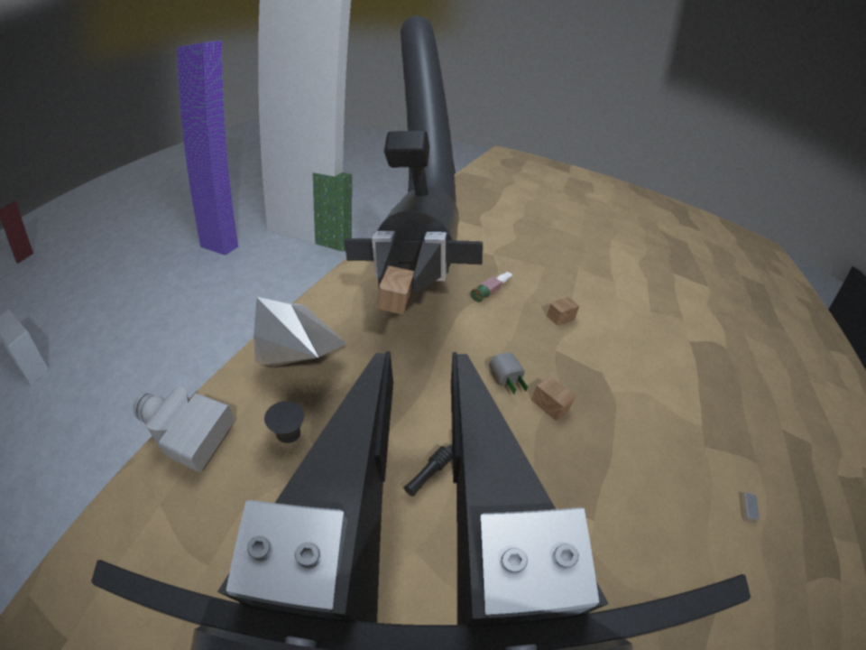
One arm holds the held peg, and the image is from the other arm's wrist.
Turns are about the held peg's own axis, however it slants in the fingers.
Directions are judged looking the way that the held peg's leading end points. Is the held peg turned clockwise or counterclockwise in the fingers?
counterclockwise
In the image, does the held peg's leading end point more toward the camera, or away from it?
toward
